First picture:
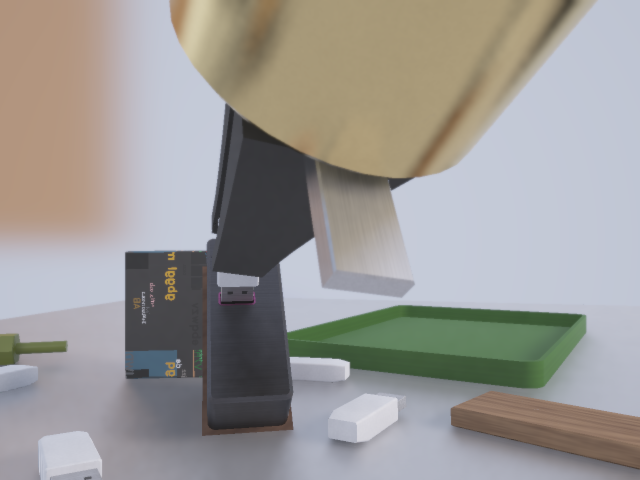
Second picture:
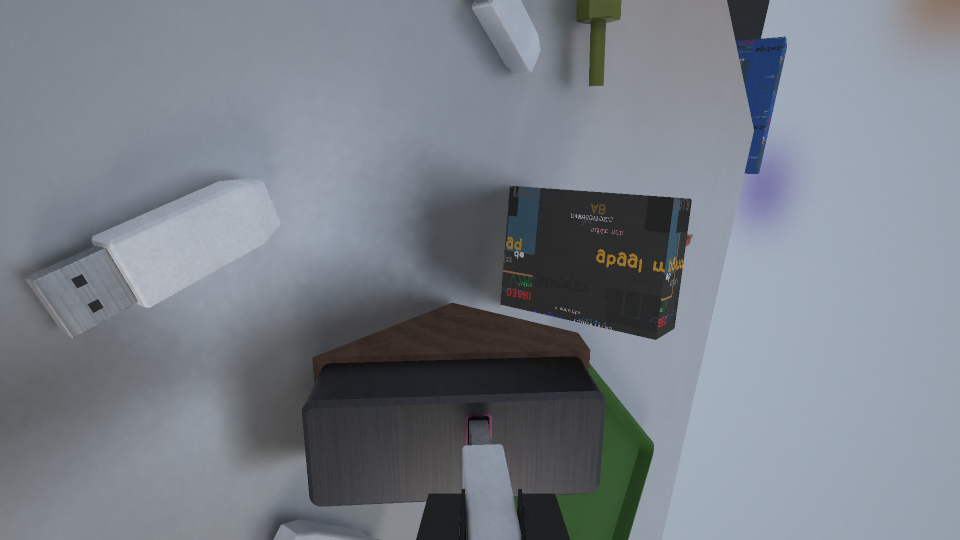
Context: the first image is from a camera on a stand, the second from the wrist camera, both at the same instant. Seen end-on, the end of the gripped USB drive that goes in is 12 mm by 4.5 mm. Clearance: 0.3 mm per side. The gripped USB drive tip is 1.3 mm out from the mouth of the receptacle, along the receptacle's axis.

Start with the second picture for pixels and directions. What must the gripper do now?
It's lined up and straight, so slide it straight in.
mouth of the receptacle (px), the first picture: (237, 298)
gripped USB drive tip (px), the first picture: (236, 296)
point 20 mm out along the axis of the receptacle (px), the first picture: (238, 265)
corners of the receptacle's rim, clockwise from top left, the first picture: (220, 293), (253, 292), (253, 303), (220, 304)
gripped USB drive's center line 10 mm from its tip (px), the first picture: (237, 280)
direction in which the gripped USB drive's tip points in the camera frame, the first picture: [-0.14, 0.66, 0.74]
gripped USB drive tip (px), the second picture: (478, 441)
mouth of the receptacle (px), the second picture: (478, 439)
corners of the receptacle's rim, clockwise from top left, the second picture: (468, 416), (489, 415), (488, 461), (468, 462)
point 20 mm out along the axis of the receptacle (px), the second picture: (485, 492)
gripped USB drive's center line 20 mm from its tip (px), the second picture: (485, 496)
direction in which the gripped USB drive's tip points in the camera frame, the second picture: [-0.08, -0.25, 0.96]
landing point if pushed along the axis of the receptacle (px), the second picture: (477, 438)
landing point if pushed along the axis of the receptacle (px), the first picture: (236, 298)
